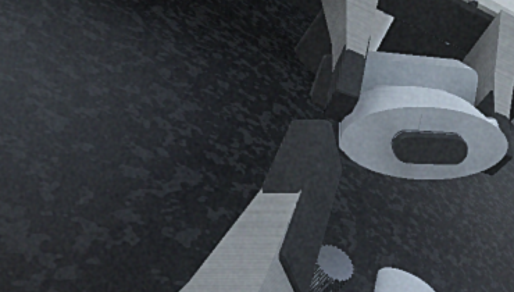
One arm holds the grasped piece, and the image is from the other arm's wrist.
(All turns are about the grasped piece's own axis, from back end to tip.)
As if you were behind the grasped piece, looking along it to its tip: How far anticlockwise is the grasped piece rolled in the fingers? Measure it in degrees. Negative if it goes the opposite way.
-18
